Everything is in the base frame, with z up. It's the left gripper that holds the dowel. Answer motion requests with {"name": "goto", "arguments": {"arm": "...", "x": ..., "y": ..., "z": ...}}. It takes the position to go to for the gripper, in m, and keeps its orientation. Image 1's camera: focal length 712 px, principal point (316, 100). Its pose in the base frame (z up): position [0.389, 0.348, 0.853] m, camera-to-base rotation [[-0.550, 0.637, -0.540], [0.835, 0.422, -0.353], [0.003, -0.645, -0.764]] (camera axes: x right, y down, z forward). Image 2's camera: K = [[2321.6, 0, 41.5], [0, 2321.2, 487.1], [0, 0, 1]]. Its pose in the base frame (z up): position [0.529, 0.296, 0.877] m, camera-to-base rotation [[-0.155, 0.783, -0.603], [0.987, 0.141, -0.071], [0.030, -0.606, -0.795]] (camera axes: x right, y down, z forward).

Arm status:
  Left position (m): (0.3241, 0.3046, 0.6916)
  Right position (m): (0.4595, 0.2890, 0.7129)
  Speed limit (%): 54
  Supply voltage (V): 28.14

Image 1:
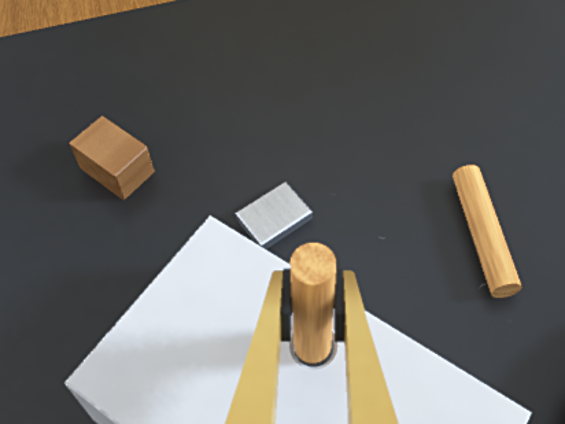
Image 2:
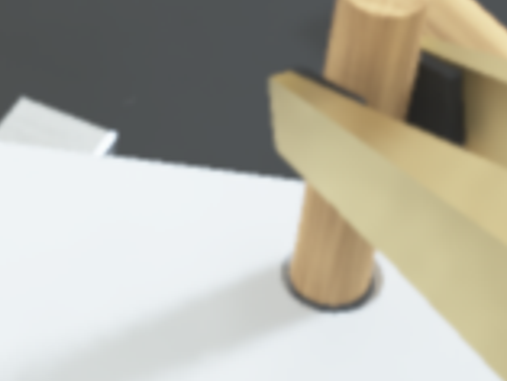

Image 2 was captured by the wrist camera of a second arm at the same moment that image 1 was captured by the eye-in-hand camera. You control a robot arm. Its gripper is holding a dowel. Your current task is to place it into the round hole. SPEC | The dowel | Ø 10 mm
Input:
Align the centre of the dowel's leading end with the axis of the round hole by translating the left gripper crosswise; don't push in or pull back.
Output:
{"name": "goto", "arguments": {"arm": "left", "x": 0.3241, "y": 0.3049, "z": 0.6916}}
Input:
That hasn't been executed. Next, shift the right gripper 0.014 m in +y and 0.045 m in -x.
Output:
{"name": "goto", "arguments": {"arm": "right", "x": 0.4145, "y": 0.3030, "z": 0.7129}}
